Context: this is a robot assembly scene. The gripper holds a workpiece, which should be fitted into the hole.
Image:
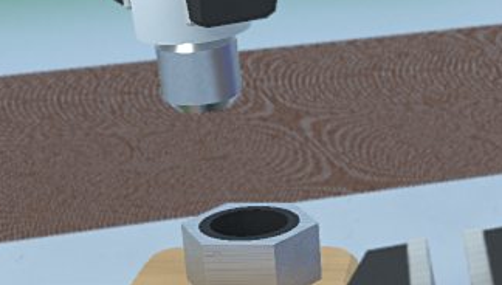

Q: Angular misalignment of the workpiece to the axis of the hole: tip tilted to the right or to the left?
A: right

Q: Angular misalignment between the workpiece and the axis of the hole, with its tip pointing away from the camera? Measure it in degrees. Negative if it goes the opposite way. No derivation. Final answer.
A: 3

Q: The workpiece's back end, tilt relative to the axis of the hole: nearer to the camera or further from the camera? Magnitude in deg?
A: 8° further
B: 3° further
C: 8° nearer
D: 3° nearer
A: D

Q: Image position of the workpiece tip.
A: (204, 104)

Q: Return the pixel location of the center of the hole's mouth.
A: (249, 222)

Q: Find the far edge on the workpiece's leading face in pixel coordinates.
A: (204, 96)

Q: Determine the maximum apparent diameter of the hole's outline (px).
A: 79 px

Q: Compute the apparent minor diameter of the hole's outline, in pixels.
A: 27 px

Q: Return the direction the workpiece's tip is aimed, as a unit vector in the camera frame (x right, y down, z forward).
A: [0.08, 0.89, 0.46]

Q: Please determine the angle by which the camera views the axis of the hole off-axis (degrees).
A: 70°

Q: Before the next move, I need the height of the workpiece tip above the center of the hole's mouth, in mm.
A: 23.3 mm

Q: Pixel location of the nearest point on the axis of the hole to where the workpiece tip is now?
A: (239, 103)

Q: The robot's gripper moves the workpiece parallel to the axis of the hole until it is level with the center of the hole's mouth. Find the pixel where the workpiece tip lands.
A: (215, 223)

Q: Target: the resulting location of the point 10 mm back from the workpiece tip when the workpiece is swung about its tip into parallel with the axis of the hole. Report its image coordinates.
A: (199, 50)

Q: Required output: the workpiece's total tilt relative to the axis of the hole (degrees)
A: 4°
